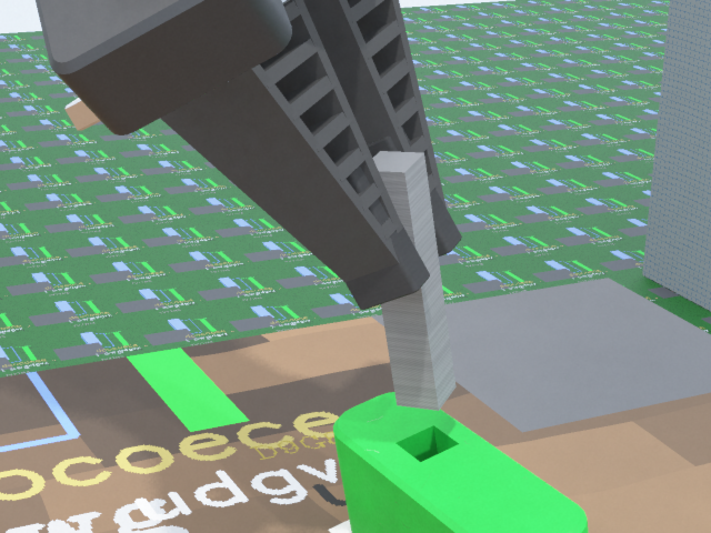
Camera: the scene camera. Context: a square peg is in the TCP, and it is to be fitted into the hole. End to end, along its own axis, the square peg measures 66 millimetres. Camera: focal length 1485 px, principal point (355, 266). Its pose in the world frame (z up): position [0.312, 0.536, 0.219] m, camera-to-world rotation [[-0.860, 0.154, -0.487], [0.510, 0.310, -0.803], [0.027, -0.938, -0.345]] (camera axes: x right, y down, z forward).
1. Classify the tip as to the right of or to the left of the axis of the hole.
Right
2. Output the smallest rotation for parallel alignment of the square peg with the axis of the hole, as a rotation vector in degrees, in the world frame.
[0, 0, 0]
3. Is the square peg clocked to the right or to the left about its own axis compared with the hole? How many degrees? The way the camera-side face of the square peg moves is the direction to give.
33.5° right
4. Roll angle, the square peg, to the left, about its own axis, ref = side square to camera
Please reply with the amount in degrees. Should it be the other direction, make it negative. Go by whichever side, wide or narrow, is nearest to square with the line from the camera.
27.3
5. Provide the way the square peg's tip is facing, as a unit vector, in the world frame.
[-0.20, 0.00, -0.98]
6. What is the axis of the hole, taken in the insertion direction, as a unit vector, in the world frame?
[-0.20, 0.00, -0.98]
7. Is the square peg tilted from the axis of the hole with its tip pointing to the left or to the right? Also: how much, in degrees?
0.0°
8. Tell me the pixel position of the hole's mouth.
(427, 443)
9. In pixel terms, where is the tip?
(426, 396)
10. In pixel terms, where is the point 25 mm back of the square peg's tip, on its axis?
(414, 312)
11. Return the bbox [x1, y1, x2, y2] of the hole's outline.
[395, 425, 459, 462]
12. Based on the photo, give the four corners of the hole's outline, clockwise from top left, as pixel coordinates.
(395, 443), (433, 425), (459, 443), (420, 462)
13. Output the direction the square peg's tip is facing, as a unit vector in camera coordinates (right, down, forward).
[0.15, 0.89, 0.44]
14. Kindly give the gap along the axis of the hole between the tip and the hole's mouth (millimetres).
14.1
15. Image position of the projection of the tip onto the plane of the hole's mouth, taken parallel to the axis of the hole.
(433, 441)
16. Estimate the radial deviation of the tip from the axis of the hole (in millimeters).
1.8
